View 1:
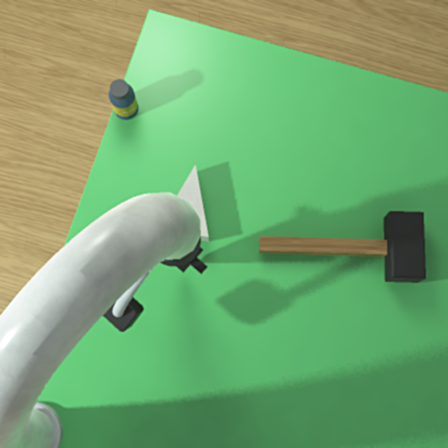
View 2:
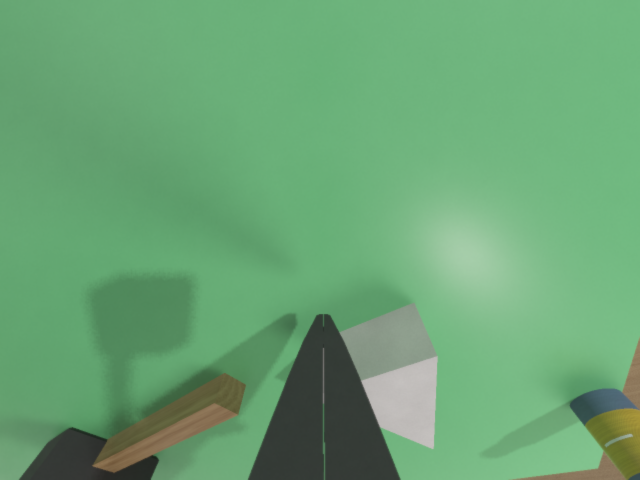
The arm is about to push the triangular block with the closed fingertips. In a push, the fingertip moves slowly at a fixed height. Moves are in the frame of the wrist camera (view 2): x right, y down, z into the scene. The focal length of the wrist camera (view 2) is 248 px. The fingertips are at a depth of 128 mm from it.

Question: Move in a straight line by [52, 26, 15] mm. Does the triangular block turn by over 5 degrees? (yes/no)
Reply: yes
